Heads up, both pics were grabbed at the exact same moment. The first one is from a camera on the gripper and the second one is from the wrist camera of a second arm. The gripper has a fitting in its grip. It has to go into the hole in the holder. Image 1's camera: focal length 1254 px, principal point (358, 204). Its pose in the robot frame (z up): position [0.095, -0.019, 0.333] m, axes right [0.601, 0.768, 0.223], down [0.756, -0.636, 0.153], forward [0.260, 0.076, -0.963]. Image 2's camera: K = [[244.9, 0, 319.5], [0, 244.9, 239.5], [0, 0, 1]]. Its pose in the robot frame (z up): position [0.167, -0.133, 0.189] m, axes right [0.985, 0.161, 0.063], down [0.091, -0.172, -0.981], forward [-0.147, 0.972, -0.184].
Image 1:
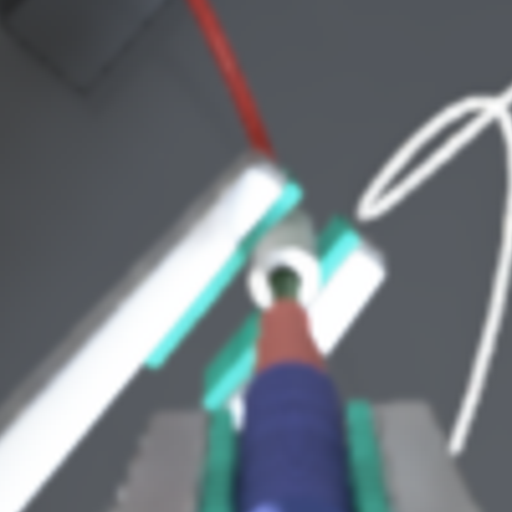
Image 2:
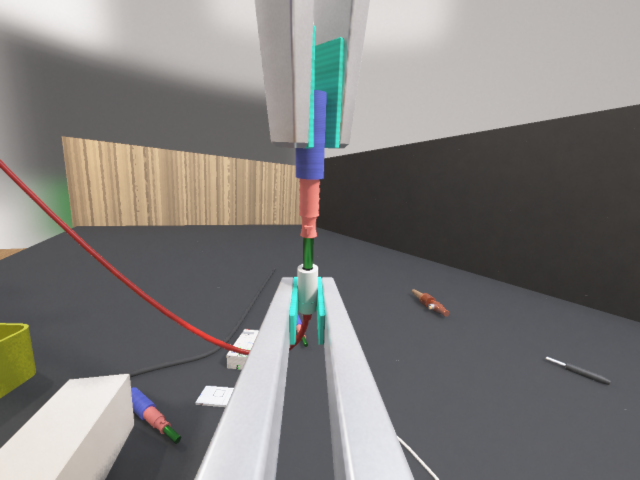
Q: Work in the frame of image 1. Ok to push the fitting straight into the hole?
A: Yes. It's lined up and straight, so slide it straight in.
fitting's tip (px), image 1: (285, 284)
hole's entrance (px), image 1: (285, 281)
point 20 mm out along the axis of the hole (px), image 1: (286, 331)
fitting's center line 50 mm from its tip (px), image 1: (291, 439)
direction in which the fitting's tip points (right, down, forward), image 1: [-0.07, -0.28, 0.96]
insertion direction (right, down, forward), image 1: [-0.07, -0.28, 0.96]
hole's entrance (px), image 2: (307, 268)
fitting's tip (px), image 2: (308, 266)
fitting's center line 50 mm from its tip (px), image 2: (309, 157)
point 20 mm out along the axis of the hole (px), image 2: (308, 229)
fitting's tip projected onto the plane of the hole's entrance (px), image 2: (308, 268)
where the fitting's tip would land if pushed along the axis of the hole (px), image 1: (285, 282)

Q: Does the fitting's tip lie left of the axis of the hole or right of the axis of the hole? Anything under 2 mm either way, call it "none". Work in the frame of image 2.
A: none
